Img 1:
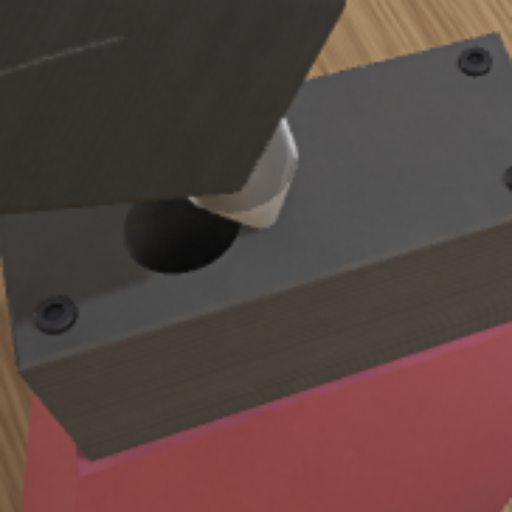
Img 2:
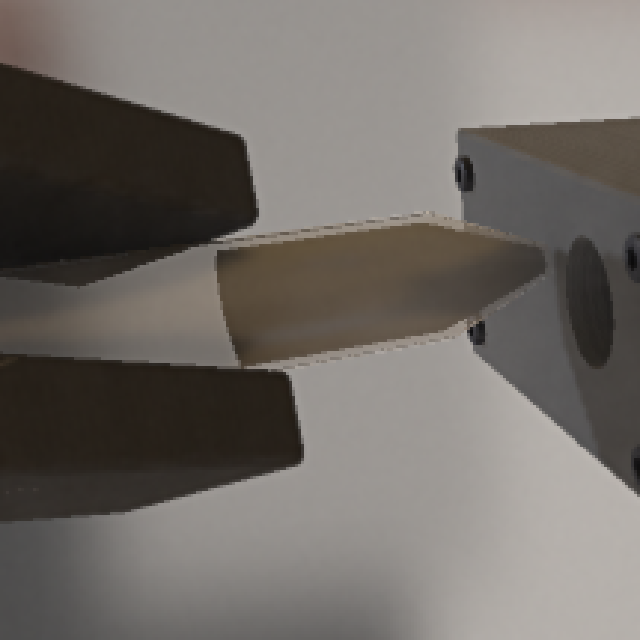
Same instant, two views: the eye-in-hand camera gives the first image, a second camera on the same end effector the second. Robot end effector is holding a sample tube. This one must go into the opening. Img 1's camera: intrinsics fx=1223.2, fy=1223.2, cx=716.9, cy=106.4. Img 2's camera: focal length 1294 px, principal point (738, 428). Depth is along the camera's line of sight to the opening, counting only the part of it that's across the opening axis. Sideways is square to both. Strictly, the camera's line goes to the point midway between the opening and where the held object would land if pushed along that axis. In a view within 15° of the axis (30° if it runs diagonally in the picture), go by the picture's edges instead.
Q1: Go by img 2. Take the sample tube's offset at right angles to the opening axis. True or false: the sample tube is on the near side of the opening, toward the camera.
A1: False
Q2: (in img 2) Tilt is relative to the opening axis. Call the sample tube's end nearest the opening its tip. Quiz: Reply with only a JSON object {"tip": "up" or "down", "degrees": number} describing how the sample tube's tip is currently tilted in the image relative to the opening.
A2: {"tip": "up", "degrees": 2.8}
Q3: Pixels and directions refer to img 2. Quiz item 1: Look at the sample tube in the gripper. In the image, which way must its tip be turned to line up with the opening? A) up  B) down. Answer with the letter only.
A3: B
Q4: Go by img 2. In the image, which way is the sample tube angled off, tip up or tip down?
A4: Tip up
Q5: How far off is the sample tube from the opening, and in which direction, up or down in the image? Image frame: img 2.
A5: 5 mm up
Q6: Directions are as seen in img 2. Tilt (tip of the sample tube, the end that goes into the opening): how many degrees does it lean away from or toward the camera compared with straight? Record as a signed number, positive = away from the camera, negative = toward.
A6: 3.0°
